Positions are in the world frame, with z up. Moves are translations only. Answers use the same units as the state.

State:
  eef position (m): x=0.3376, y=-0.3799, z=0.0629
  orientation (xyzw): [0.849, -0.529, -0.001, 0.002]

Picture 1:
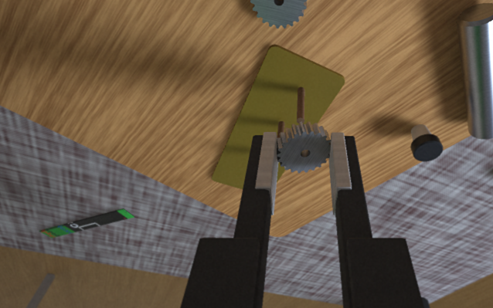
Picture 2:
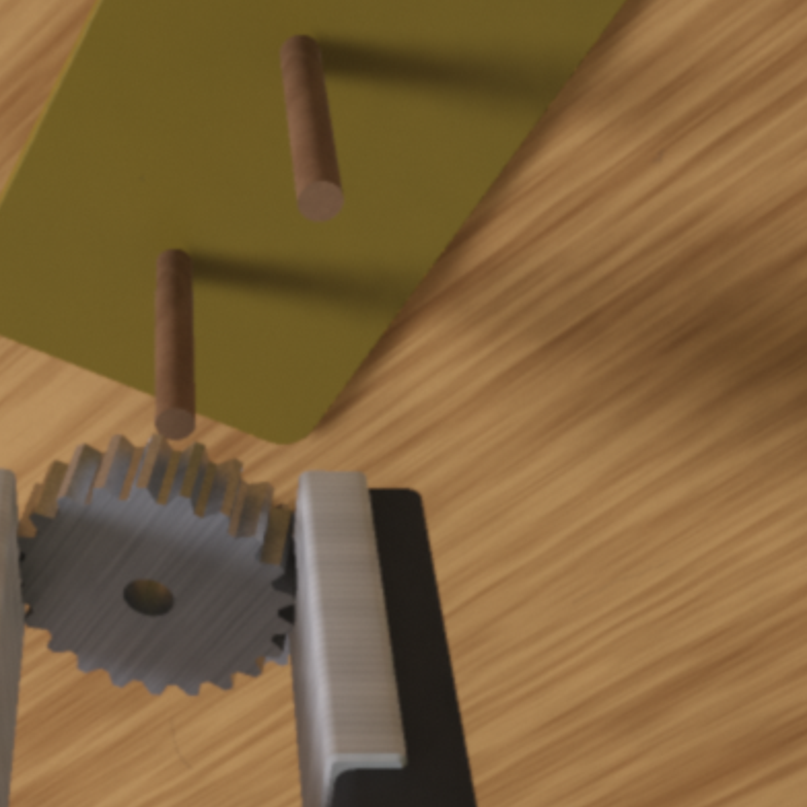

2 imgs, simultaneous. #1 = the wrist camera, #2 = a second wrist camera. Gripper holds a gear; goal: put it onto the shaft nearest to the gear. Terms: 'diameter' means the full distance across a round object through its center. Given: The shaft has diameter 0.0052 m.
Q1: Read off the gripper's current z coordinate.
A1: 0.0629

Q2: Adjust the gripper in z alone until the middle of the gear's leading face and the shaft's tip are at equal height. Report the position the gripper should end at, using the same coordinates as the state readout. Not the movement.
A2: x=0.3376, y=-0.3799, z=0.0415

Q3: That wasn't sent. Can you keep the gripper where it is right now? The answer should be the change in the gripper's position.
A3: x=0.0000, y=0.0000, z=0.0000
